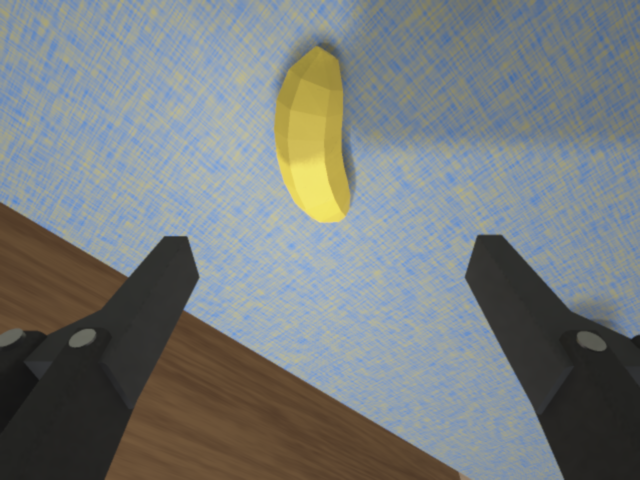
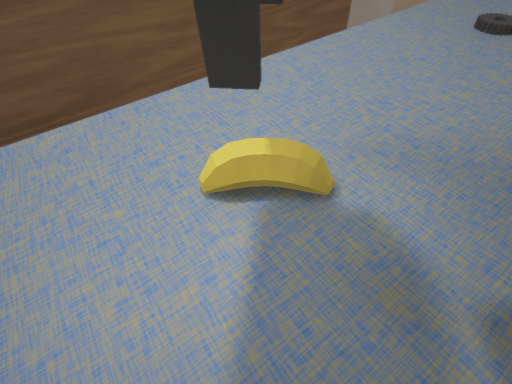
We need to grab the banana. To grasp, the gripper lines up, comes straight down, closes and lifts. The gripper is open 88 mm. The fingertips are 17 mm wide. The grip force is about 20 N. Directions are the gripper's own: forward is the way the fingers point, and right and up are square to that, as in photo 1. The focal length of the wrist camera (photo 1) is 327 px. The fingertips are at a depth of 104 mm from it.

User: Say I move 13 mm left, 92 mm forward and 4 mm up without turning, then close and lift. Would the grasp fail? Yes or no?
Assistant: No

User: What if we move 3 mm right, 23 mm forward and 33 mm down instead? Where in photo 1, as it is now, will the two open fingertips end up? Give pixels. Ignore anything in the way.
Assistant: [236, 285] and [439, 286]

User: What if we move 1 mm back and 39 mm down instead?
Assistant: [217, 339] and [446, 341]
